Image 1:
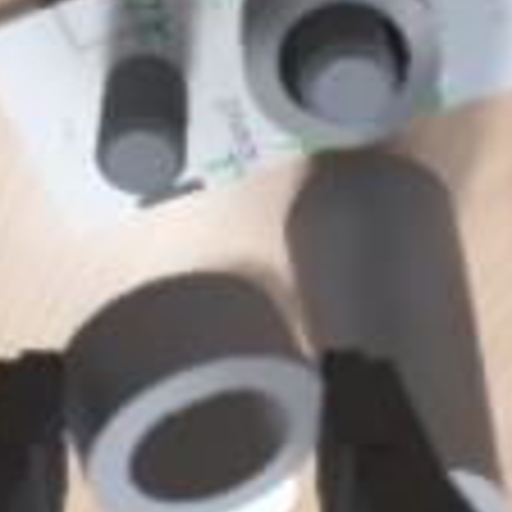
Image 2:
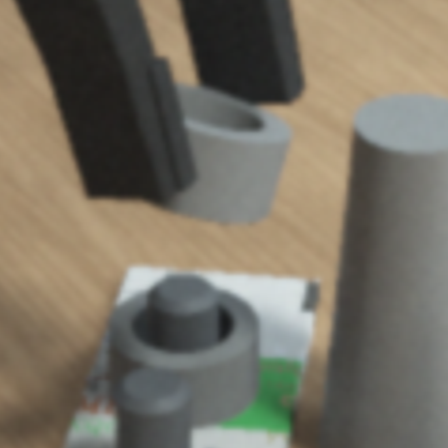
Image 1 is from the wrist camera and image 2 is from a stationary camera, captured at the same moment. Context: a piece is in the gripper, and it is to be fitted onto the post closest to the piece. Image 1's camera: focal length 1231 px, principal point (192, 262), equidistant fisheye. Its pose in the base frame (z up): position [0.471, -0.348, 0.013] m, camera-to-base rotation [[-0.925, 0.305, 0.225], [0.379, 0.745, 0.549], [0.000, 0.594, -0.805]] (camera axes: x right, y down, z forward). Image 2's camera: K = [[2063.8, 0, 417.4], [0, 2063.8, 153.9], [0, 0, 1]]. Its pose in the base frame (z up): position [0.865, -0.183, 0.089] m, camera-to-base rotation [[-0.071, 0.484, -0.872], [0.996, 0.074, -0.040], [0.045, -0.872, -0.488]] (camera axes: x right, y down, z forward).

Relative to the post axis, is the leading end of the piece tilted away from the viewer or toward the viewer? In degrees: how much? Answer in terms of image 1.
6° toward
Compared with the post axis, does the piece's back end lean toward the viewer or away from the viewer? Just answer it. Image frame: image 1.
Away
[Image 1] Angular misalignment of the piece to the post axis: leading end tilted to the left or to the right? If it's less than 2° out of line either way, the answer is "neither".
Left
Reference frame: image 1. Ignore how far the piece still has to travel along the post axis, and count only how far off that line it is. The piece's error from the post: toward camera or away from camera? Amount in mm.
Away from camera, 4.9 mm.
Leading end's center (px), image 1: (170, 360)
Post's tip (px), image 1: (140, 162)
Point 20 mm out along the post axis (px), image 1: (136, 230)
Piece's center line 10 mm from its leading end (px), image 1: (193, 411)
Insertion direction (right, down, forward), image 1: [0.00, -0.59, 0.80]
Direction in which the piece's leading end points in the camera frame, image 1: [-0.33, -0.65, 0.69]
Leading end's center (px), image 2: (185, 190)
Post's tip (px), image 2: (152, 383)
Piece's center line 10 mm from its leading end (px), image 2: (199, 143)
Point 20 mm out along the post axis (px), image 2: (150, 302)
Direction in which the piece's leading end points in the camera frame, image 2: [-0.29, 0.93, 0.24]
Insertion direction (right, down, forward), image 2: [-0.04, 0.87, 0.49]
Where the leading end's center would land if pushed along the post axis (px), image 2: (188, 377)
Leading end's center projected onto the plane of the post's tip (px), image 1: (173, 188)
